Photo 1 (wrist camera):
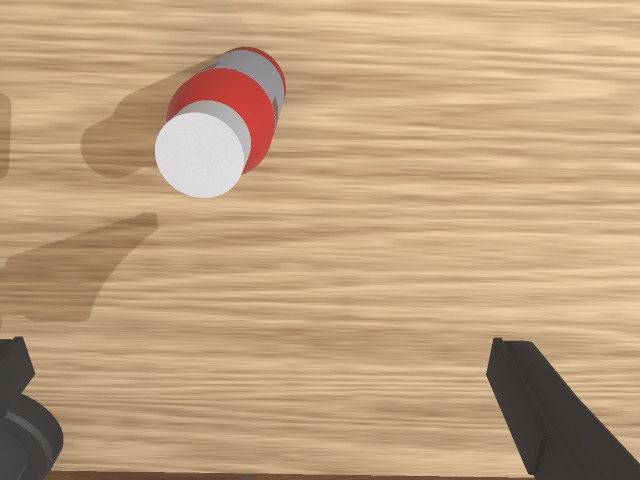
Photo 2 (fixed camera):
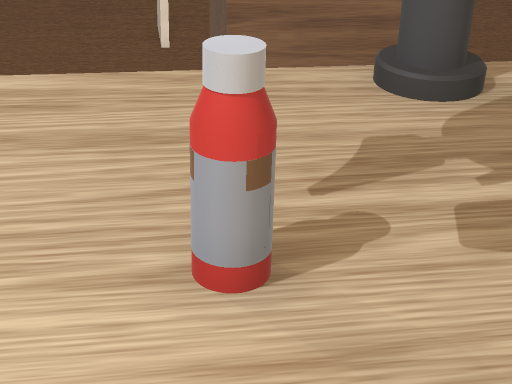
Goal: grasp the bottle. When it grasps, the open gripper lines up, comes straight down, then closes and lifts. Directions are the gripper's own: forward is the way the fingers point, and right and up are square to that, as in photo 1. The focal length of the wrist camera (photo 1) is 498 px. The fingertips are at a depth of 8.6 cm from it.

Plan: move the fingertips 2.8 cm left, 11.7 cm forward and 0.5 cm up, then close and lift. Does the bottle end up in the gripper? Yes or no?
Yes

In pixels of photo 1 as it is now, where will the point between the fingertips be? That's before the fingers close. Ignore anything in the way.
(218, 139)

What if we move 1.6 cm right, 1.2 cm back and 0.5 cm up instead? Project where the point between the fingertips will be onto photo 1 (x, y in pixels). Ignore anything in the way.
(360, 381)

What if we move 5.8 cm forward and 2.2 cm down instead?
(284, 283)

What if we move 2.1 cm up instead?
(252, 248)

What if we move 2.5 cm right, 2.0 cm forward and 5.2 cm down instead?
(376, 462)

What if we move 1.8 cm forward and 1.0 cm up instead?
(267, 254)

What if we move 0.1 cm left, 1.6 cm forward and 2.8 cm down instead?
(271, 401)

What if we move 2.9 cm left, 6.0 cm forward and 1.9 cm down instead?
(185, 271)
